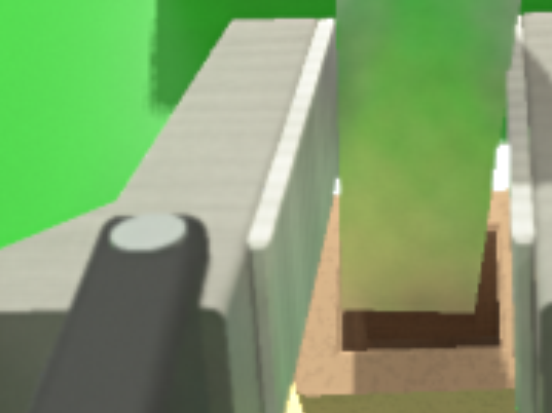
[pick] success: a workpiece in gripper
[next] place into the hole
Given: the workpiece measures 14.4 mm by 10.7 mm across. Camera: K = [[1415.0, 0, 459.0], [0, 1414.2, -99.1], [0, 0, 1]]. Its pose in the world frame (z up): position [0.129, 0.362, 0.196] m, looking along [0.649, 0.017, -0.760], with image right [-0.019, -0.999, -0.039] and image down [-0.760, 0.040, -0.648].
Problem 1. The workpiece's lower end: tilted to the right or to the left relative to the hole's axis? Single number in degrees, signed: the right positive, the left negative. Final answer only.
-5
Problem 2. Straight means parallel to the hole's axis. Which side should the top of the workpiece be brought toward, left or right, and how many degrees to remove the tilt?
Left, 5°
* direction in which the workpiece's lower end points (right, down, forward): [-0.06, 0.65, 0.75]
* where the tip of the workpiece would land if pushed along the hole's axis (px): [412, 293]
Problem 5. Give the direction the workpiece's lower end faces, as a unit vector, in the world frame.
[-0.01, 0.10, -1.00]
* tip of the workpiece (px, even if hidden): [408, 267]
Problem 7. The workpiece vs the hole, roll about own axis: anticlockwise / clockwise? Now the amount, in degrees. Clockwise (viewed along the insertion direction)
1° clockwise
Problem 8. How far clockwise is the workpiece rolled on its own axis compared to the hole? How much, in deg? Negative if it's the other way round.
1
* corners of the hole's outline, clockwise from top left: [345, 233], [495, 228], [500, 343], [341, 349]
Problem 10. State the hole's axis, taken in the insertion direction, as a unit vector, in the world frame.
[0.00, 0.00, -1.00]
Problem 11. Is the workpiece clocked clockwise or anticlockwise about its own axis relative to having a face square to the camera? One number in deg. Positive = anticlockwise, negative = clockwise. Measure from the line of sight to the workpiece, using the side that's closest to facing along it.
2
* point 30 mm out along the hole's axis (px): [402, 153]
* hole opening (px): [420, 286]
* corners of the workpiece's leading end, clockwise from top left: [350, 225], [469, 228], [469, 310], [345, 307]
